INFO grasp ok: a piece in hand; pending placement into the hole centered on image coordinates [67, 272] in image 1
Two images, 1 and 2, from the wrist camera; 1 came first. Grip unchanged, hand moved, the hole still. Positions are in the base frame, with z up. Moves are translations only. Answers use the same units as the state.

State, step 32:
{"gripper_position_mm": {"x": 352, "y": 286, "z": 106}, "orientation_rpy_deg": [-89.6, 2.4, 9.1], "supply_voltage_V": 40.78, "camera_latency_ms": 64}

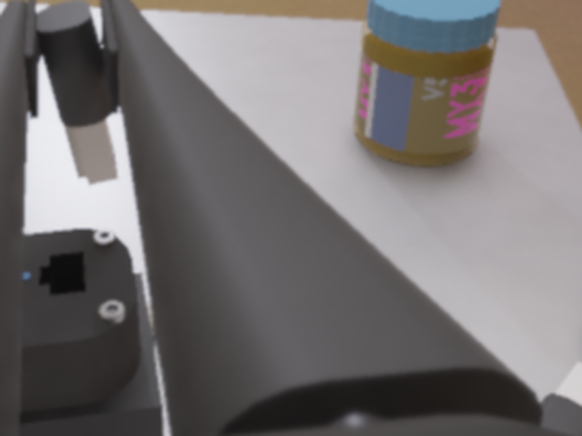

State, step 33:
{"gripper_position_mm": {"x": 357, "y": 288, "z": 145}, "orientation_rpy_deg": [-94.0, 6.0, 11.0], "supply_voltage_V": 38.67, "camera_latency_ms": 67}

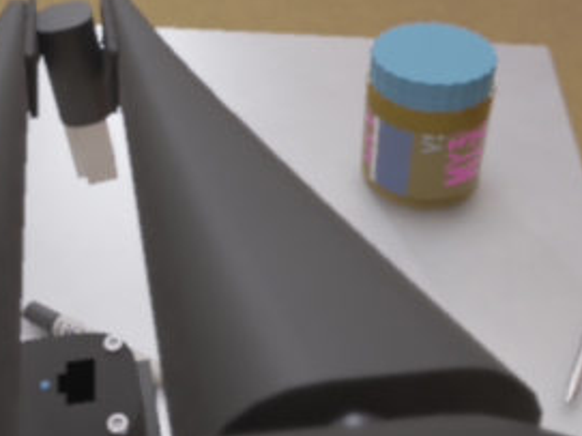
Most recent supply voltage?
38.67 V
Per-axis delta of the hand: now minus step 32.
{"x": 5, "y": 2, "z": 39}
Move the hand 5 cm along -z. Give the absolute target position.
{"x": 357, "y": 288, "z": 95}
